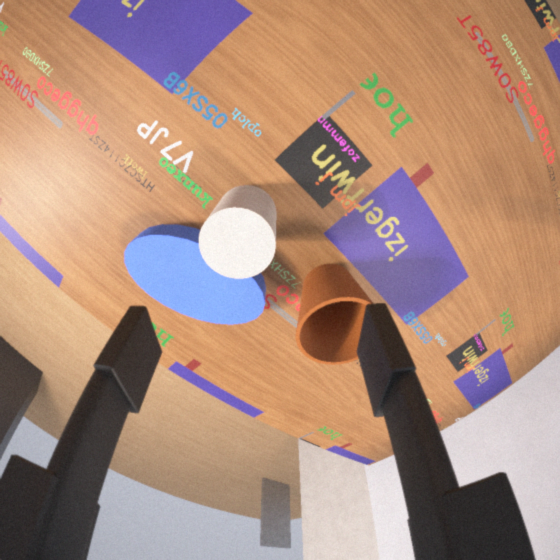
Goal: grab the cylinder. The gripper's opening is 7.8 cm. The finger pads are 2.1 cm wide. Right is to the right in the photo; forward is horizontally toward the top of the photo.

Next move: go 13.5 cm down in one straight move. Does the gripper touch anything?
Yes.
